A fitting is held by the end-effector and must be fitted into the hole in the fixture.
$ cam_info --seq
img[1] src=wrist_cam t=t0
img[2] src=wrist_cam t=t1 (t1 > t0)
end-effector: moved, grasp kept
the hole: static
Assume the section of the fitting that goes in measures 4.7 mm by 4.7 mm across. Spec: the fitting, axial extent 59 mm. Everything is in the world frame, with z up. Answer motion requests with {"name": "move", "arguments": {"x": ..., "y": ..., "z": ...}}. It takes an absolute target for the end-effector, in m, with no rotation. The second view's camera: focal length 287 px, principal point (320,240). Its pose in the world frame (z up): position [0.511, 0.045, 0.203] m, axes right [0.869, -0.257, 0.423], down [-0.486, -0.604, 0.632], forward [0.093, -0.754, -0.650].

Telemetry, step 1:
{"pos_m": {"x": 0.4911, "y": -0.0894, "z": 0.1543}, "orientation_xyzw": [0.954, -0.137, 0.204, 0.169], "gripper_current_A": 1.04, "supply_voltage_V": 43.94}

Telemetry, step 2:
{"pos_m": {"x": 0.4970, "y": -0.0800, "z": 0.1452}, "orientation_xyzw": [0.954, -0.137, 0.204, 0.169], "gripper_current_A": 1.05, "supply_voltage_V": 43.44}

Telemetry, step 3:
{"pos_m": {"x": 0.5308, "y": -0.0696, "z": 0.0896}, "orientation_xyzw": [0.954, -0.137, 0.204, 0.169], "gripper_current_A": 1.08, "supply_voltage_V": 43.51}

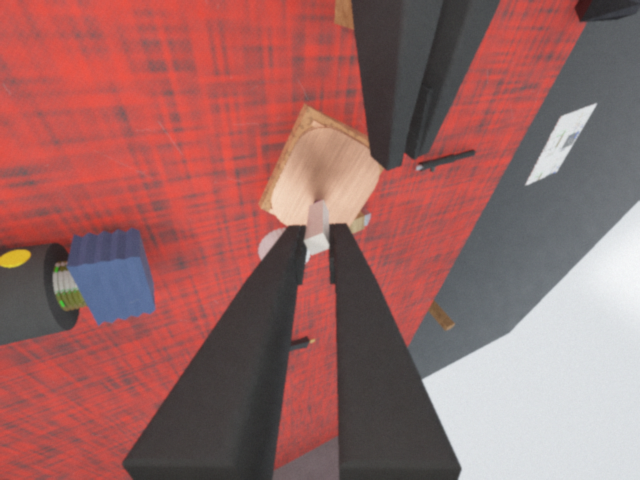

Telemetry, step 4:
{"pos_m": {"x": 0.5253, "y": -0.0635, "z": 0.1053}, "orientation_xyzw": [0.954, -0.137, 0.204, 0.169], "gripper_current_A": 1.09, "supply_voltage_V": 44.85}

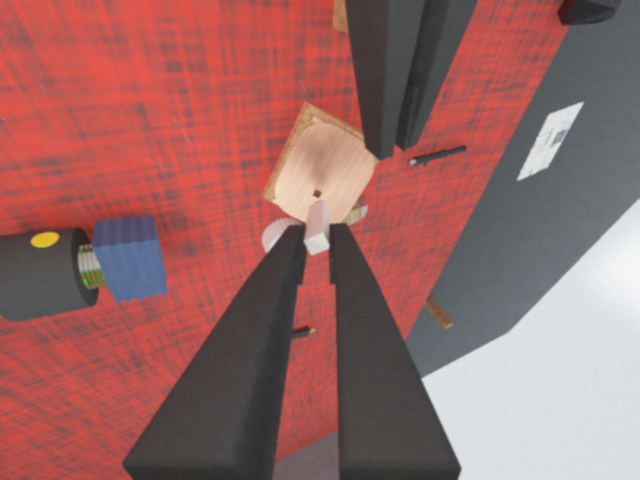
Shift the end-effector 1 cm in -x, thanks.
{"name": "move", "arguments": {"x": 0.5153, "y": -0.0635, "z": 0.1053}}

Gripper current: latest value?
1.09 A

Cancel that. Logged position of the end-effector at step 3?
{"x": 0.5308, "y": -0.0696, "z": 0.0896}
